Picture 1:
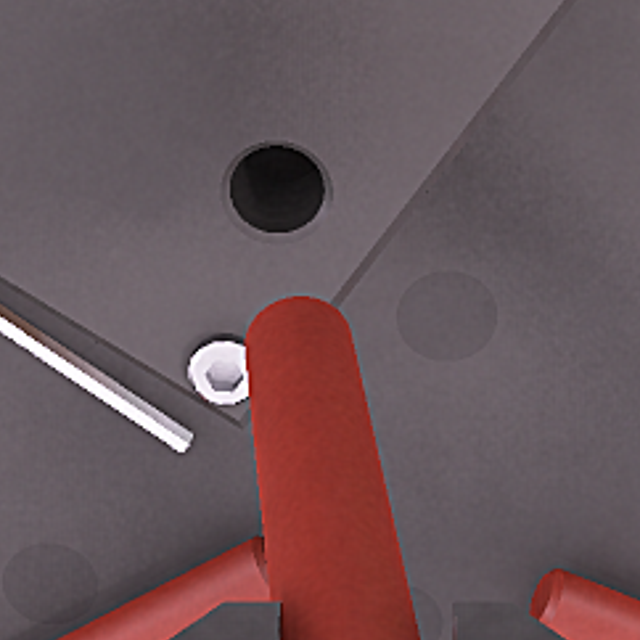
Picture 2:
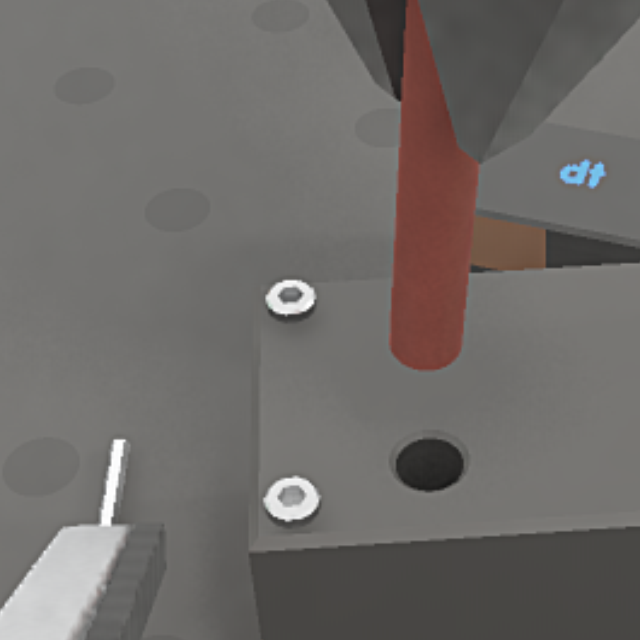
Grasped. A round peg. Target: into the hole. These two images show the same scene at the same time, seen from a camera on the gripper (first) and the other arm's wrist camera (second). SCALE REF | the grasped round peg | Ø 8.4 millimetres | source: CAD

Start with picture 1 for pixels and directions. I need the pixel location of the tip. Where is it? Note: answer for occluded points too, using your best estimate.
(297, 339)

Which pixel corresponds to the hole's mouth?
(276, 193)

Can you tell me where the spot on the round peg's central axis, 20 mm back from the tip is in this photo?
(320, 476)

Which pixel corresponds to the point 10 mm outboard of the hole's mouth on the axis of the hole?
(271, 239)

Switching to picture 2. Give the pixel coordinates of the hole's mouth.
(429, 460)

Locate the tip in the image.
(425, 347)

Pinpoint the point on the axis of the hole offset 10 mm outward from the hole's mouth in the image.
(427, 406)

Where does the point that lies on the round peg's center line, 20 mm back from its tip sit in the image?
(433, 230)

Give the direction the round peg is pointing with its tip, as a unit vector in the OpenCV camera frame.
[-0.05, 0.70, 0.71]

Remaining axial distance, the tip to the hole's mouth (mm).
24.0 mm

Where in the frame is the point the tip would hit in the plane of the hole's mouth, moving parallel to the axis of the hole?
(430, 481)

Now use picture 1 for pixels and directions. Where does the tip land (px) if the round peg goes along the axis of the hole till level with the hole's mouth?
(307, 214)

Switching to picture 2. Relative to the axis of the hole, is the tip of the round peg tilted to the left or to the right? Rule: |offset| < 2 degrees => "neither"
left

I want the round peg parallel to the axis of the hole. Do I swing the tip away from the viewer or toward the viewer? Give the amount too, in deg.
toward, 5.1 degrees

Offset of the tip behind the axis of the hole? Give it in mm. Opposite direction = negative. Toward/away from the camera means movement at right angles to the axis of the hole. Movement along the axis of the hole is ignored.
-3.4

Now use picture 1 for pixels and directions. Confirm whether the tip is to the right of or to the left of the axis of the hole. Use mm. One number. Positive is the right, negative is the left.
+2.9

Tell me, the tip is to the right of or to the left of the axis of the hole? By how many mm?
right, 2.9 mm
